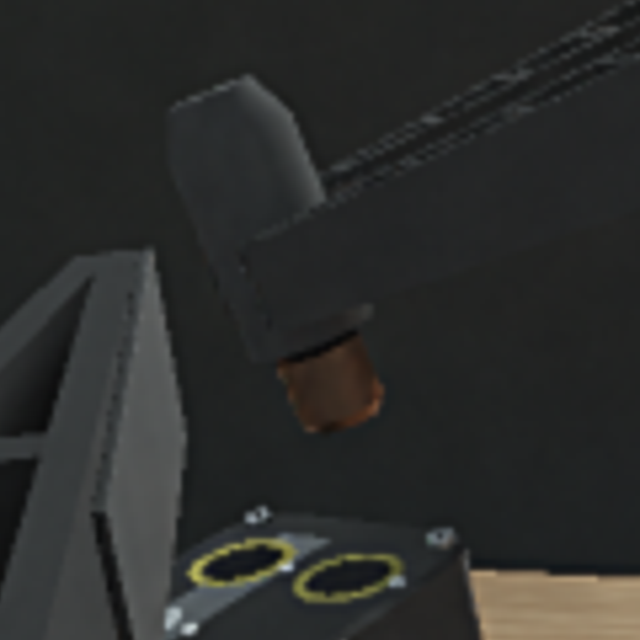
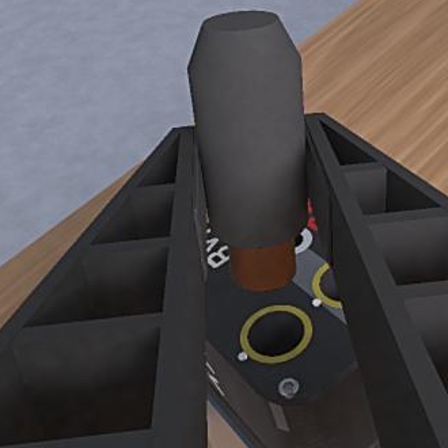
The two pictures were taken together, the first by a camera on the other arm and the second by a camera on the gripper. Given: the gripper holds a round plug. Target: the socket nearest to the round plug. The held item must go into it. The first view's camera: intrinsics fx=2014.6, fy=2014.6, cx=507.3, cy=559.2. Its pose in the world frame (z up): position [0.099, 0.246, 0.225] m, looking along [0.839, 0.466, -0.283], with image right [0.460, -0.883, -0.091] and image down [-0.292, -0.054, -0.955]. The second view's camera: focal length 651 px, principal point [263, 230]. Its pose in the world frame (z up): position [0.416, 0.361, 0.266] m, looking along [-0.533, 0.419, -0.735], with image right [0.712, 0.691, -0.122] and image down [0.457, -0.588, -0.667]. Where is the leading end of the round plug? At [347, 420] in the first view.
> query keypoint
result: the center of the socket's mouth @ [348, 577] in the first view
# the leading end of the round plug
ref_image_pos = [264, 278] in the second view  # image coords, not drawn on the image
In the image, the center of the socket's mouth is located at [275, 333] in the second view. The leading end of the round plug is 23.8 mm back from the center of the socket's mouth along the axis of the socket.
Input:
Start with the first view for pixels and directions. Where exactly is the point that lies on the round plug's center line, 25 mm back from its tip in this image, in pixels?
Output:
[283, 267]
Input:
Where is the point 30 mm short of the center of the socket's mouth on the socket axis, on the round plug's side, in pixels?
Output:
[308, 394]
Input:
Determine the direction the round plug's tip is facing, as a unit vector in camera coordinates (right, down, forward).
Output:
[0.36, 0.88, 0.30]
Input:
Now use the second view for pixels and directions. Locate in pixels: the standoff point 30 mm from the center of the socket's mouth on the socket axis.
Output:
[248, 240]
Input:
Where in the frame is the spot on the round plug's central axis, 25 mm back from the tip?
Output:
[254, 169]
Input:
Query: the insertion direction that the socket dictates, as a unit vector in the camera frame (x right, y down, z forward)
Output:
[0.20, 0.73, 0.65]
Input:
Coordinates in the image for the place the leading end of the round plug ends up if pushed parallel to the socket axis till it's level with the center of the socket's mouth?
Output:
[285, 350]
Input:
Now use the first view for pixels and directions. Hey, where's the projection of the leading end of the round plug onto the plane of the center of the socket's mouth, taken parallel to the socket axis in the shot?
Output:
[378, 563]
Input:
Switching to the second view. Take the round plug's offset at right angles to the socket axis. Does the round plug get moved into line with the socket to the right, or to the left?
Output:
left
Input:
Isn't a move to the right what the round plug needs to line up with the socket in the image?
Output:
No
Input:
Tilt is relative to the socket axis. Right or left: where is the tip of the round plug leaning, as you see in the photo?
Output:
left
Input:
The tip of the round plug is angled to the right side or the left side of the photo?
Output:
It is angled to the left side.
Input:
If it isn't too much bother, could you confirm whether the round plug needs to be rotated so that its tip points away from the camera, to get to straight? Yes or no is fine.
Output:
Yes
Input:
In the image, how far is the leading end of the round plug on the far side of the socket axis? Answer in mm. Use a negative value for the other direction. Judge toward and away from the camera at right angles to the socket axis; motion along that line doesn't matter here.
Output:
-5.7
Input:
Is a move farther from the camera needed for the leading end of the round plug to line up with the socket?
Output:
yes
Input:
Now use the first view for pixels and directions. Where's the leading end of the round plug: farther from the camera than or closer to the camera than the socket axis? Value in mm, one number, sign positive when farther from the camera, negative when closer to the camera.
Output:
3.0
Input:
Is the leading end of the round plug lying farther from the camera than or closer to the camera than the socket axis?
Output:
farther
